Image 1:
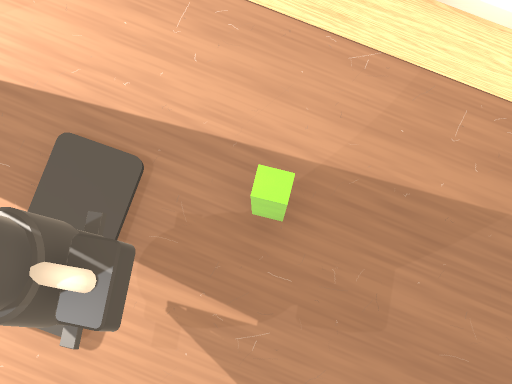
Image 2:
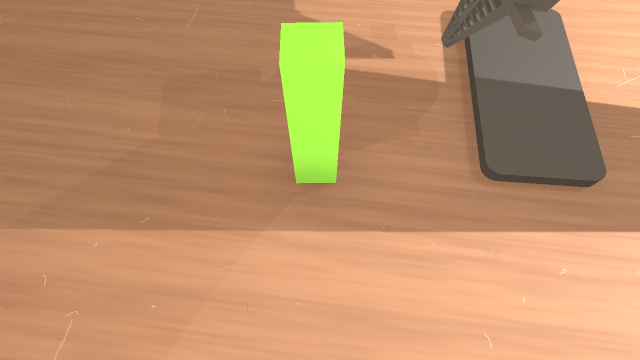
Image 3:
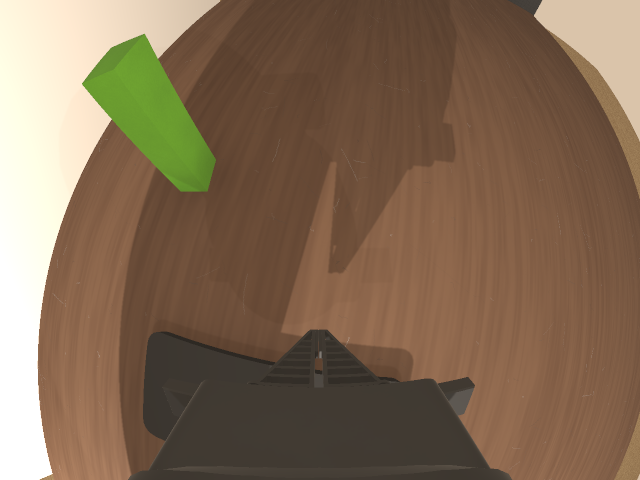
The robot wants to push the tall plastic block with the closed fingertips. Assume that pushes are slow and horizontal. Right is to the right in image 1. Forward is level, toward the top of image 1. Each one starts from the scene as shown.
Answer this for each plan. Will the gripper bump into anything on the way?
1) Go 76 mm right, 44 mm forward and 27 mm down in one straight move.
Yes
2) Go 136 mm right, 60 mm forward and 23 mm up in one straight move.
Yes
